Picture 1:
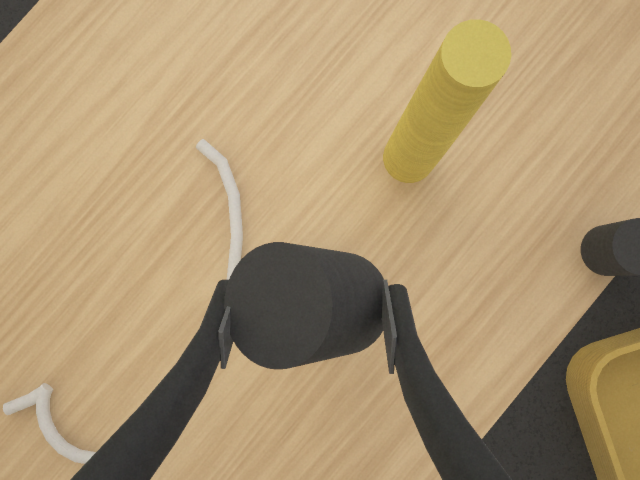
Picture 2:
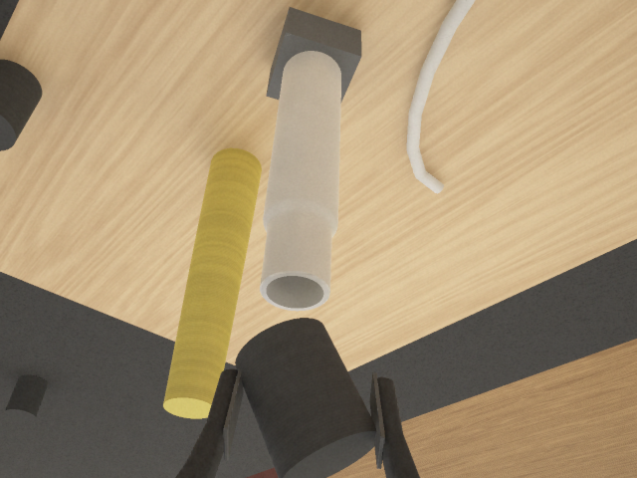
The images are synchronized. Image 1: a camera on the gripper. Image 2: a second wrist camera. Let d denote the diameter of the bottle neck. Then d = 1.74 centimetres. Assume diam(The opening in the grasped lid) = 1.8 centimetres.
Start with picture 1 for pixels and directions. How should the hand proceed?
Swing the grasped lid's back end 26.5 degrees right, pivoting on its leading end. Shift the grasped lid 2.3 mm left. Then push it straight on.
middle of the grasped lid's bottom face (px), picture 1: (342,302)
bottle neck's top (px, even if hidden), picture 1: (331,302)
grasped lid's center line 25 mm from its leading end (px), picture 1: (283,304)
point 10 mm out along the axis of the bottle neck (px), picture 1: (332,304)
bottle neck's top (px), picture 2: (294,292)
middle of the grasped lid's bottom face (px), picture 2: (280,346)
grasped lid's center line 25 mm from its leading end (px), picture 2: (326,447)
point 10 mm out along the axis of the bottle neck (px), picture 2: (292,328)
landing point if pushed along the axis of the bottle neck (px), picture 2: (285,293)
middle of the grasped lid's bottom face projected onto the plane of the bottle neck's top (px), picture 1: (341,300)
